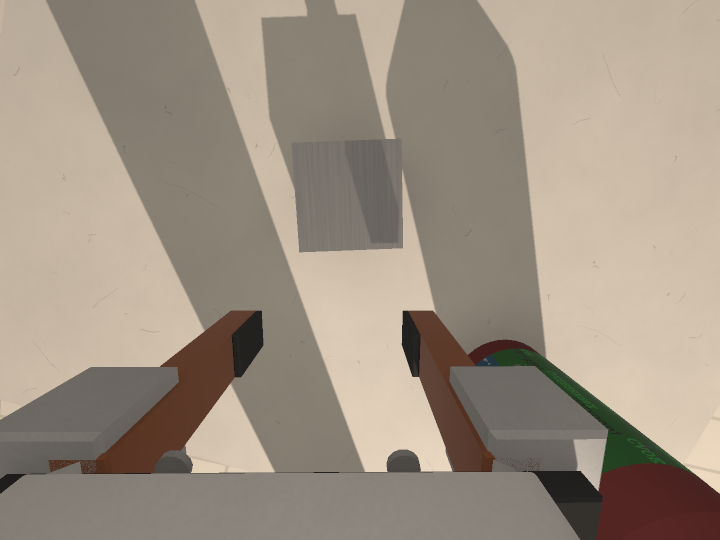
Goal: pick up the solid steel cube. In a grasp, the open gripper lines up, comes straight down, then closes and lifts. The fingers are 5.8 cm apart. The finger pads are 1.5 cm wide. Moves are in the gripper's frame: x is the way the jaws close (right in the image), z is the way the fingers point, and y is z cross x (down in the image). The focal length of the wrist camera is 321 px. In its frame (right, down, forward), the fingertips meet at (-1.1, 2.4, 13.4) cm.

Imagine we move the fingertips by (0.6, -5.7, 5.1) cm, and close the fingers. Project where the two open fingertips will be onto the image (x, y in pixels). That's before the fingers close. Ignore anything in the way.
(296, 193) and (403, 194)

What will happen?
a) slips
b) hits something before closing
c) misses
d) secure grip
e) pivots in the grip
d

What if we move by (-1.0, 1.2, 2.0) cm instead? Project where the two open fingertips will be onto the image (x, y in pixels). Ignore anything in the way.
(254, 337) and (374, 337)

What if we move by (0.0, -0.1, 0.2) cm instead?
(264, 322) and (401, 322)
